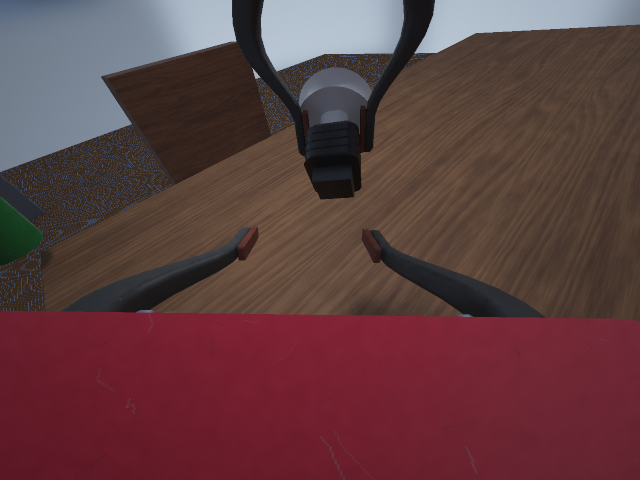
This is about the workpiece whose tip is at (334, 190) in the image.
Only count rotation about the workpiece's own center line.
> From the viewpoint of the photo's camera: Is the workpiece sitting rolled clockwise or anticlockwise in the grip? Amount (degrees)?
5 degrees anticlockwise
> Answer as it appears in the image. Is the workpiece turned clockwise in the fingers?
No
